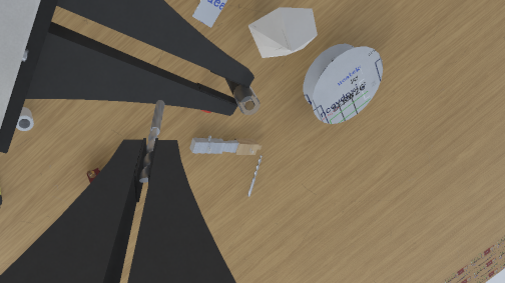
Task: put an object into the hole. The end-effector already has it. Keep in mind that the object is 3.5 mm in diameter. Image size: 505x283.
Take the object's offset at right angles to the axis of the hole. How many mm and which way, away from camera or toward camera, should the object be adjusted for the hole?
28.1 mm away from the camera.

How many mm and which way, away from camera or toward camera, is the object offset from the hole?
28.1 mm toward the camera.

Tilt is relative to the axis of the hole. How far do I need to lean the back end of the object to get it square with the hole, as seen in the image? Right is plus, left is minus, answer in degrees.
6°

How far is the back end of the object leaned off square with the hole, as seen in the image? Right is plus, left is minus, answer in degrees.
-6°

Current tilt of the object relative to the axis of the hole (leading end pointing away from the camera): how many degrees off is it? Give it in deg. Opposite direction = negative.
4
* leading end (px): (160, 103)
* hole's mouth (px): (249, 105)
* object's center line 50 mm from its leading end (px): (148, 164)
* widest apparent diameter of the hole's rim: 11 px
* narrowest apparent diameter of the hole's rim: 9 px
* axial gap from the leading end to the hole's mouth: 27.8 mm
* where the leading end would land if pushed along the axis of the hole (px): (157, 79)
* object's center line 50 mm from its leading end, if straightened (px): (167, 169)
